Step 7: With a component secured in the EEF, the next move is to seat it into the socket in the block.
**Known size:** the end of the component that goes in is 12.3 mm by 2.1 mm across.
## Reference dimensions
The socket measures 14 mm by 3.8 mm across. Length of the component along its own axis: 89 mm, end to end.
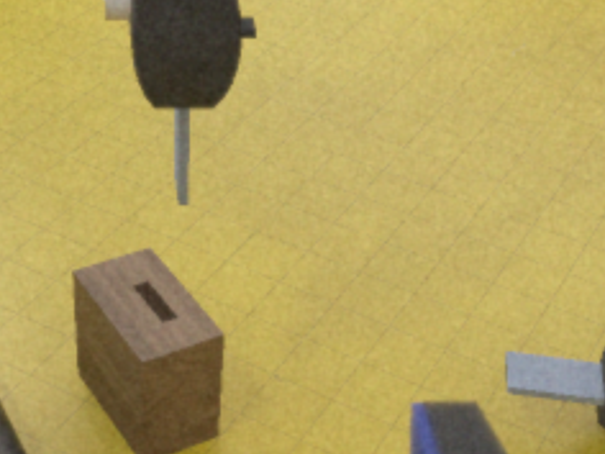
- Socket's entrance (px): (155, 301)
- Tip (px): (180, 188)
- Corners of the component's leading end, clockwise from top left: (174, 172), (183, 172), (188, 204), (178, 205)
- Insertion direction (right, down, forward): [-0.08, 0.73, 0.68]
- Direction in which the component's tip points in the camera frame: [-0.07, 0.74, 0.67]
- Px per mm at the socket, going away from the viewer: 3.0
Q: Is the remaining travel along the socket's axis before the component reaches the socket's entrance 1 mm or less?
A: No
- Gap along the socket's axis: 28.9 mm
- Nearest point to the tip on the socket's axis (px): (155, 189)
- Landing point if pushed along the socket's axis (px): (178, 299)
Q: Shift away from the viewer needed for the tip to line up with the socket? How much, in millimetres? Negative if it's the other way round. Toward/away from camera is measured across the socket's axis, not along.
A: -0.8
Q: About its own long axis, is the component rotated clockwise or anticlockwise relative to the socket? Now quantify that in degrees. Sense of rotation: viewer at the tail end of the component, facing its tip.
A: Clockwise, 24 degrees
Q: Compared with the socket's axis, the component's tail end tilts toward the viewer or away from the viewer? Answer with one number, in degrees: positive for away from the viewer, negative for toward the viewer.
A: 1
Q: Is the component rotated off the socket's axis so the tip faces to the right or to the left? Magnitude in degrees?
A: Right, 1 degree
